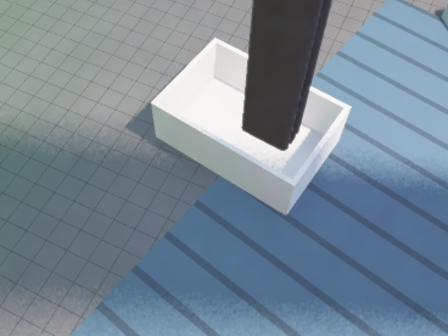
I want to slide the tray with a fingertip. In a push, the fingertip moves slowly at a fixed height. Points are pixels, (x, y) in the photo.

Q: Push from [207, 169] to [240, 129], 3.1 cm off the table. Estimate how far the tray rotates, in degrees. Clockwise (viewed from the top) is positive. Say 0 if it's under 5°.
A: 0
